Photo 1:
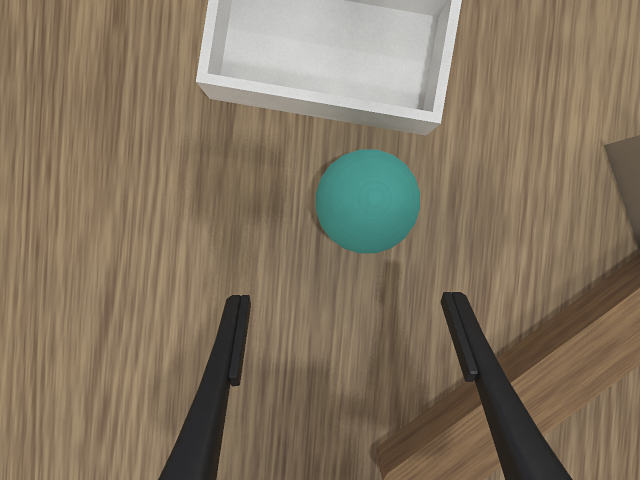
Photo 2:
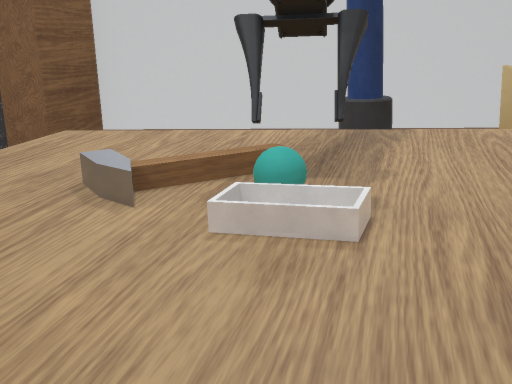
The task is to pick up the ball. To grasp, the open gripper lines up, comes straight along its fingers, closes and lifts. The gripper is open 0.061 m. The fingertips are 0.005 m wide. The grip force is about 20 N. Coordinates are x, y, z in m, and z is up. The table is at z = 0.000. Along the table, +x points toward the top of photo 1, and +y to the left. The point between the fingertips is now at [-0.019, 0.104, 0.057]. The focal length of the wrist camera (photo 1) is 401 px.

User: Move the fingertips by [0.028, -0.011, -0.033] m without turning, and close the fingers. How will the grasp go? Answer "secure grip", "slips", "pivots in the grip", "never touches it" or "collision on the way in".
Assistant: secure grip
